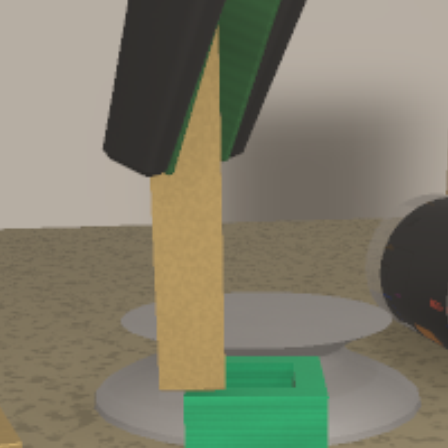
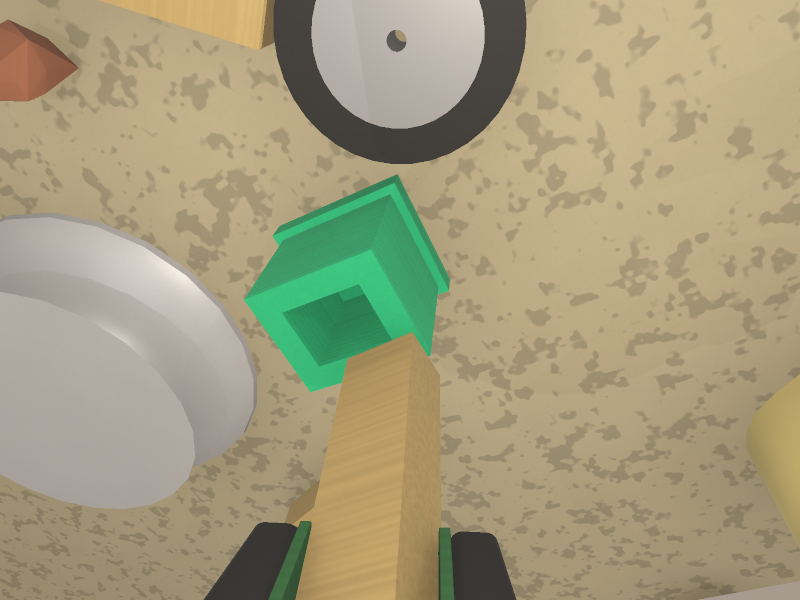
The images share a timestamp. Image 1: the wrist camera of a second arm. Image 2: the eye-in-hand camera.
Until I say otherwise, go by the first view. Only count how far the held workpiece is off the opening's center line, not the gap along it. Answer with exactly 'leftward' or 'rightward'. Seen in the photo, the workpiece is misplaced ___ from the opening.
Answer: leftward

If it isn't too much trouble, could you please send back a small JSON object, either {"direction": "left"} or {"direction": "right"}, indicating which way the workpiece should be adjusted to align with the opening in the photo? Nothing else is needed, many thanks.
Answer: {"direction": "right"}

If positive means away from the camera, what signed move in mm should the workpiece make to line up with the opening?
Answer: +7 mm

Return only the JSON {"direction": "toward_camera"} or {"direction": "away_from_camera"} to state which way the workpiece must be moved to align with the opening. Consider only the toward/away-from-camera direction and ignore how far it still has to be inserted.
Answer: {"direction": "away_from_camera"}

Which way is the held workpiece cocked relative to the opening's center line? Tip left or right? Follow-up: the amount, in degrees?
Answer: 0°

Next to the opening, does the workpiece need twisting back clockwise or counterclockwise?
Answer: clockwise

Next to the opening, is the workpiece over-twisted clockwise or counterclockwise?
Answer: counterclockwise

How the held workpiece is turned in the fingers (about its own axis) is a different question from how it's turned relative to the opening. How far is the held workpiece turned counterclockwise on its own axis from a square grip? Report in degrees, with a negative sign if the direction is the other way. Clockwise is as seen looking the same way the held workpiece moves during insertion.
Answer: +28

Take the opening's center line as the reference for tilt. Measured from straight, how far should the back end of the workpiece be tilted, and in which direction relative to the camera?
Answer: 4°, away from the camera

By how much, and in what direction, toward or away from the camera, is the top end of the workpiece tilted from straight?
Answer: 4° toward the camera
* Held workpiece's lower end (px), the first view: [193, 377]
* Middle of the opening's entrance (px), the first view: [256, 375]
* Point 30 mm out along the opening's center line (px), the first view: [255, 225]
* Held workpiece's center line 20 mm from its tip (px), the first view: [190, 277]
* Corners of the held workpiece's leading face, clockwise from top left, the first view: [166, 366], [222, 365], [222, 390], [162, 391]
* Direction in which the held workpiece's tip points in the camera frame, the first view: [0.03, 0.94, 0.34]
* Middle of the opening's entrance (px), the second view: [337, 327]
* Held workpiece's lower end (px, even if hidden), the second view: [393, 365]
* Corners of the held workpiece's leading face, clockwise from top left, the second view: [350, 358], [411, 332], [437, 372], [377, 395]
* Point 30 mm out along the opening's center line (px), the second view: [298, 435]
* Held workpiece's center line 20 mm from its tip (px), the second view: [386, 435]
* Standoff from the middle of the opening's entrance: 1 mm
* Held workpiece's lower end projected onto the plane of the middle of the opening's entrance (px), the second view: [394, 361]
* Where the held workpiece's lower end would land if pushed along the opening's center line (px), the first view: [193, 385]
